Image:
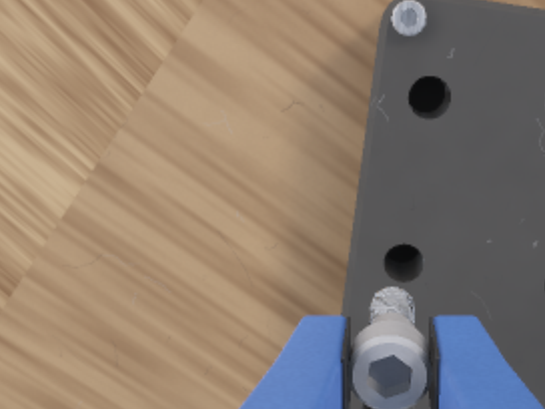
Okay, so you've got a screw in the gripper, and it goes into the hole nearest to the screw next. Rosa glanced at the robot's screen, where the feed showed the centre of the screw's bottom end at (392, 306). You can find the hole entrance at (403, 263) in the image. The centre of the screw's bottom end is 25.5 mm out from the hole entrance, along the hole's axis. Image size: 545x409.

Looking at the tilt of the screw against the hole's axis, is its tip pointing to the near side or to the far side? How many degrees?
1.3° to the near side
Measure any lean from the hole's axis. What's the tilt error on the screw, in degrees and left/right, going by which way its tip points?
1.5° right
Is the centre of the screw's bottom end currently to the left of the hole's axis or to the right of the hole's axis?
left
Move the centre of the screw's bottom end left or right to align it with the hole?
right
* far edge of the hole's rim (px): (404, 282)
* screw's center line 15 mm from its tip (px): (390, 342)
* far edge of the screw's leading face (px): (393, 326)
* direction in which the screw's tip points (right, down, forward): [0.02, -0.30, 0.96]
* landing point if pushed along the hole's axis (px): (391, 263)
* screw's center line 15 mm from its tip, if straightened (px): (393, 340)
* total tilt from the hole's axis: 2.0°
